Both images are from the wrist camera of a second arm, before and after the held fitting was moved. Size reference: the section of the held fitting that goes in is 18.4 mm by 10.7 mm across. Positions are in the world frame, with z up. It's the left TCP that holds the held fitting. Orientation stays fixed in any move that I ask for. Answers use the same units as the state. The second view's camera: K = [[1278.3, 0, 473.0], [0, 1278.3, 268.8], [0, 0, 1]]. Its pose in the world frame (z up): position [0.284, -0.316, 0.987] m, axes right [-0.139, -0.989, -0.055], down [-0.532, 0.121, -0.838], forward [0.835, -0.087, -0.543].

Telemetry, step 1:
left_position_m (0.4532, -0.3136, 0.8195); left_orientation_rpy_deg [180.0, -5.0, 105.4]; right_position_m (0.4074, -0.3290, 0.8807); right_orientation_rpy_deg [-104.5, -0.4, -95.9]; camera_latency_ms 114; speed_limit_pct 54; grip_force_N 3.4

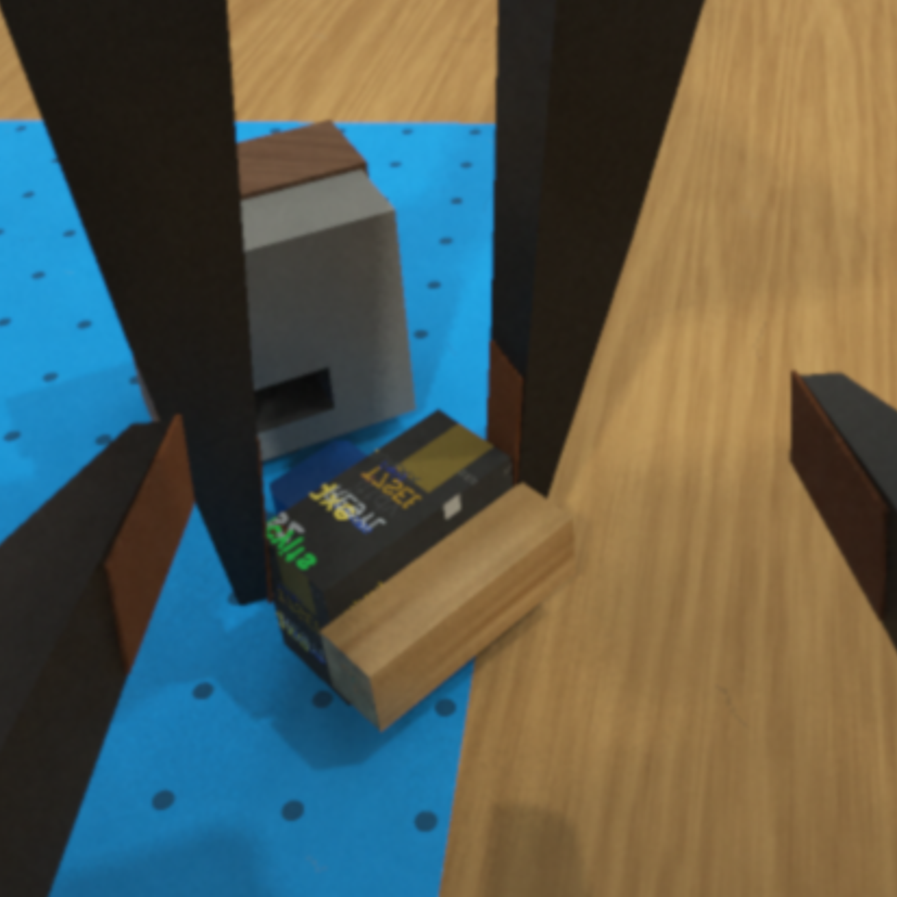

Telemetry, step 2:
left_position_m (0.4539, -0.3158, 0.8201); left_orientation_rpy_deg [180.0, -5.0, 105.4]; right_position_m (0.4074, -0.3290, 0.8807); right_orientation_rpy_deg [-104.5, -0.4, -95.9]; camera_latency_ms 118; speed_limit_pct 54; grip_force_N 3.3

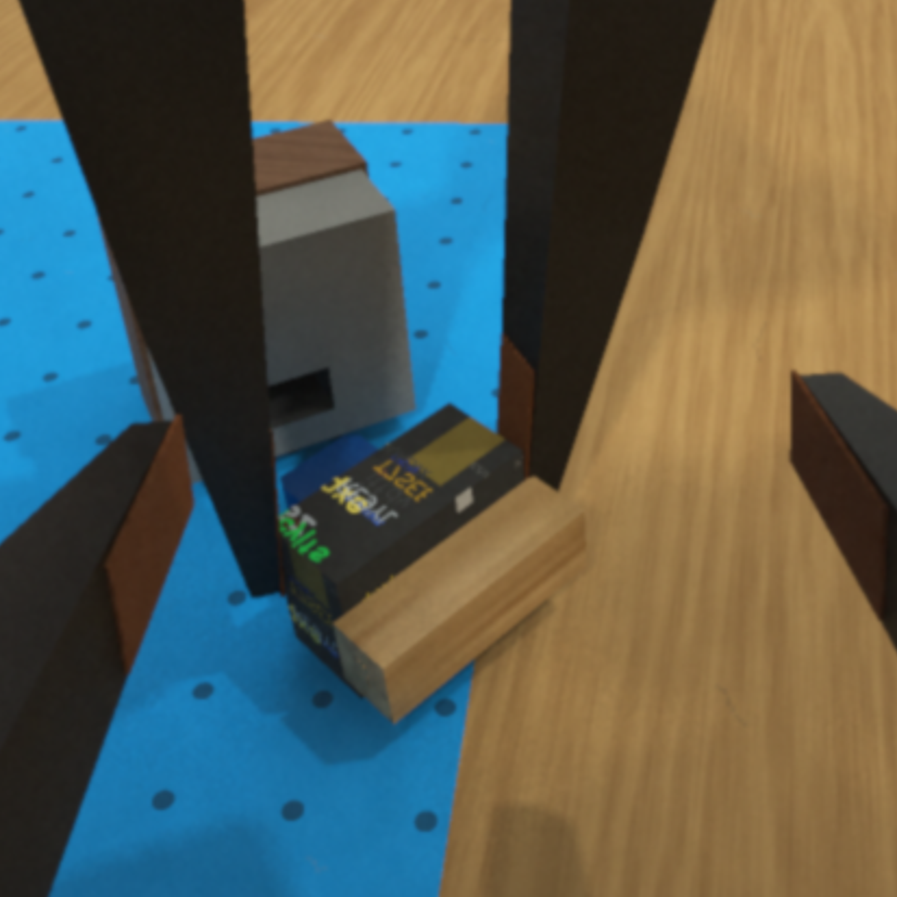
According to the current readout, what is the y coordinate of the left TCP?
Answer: -0.3158 m

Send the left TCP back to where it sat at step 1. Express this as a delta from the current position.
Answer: (-0.0007, 0.0022, -0.0006)

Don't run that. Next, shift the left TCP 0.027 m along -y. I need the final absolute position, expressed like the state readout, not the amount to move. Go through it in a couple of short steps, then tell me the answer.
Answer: Now at (0.4539, -0.3158, 0.8201)
Move by (0.0000, -0.0270, 0.0000)
x: 0.4539 + 0.0000 = 0.4539
y: -0.3158 - 0.0270 = -0.3428
z: 0.8201 + 0.0000 = 0.8201
Final answer: (0.4539, -0.3428, 0.8201)

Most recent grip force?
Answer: 3.3 N
